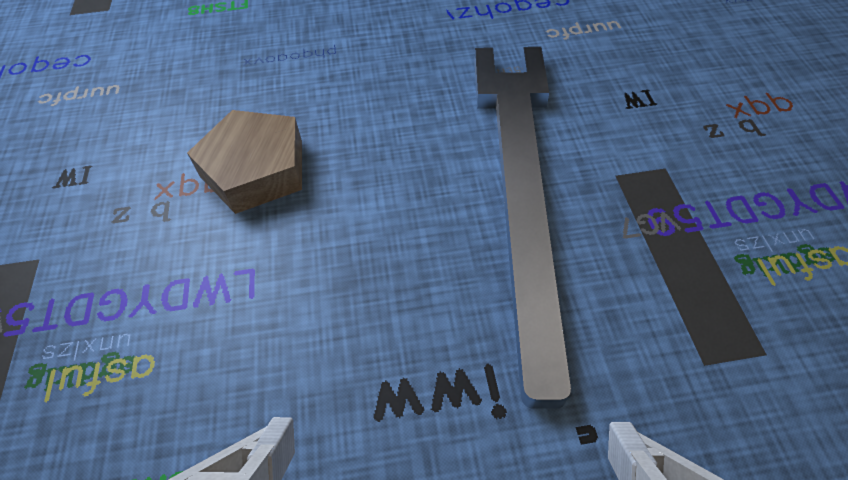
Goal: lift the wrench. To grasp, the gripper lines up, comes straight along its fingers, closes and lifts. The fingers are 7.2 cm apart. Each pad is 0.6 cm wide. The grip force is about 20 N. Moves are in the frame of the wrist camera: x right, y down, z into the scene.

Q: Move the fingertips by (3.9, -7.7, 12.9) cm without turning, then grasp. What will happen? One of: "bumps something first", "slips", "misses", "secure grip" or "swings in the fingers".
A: misses

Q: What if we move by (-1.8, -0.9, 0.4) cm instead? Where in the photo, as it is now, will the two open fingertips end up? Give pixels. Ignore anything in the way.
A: (225, 392) and (527, 395)

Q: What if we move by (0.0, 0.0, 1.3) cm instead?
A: (306, 418) and (591, 422)

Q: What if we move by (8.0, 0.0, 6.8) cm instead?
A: (566, 369) and (777, 371)

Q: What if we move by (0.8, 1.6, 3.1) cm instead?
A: (346, 454) and (601, 458)

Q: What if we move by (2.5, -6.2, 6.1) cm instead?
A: (409, 190) and (624, 190)

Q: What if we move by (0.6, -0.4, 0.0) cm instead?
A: (320, 417) and (634, 421)

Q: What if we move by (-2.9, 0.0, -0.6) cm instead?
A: (158, 445) and (484, 450)

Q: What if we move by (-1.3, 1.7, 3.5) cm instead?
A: (278, 453) and (524, 457)
